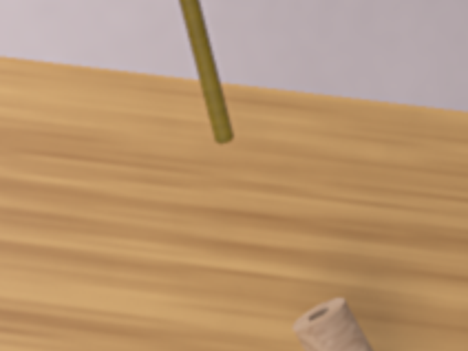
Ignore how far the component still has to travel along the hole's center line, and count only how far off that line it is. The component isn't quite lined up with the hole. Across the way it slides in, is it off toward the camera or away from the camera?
toward
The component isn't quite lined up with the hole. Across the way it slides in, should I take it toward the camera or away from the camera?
away
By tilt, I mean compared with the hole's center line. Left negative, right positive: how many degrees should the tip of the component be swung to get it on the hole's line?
14.5°
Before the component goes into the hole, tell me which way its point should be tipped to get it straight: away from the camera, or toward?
Toward
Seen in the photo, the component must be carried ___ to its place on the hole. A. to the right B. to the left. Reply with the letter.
B
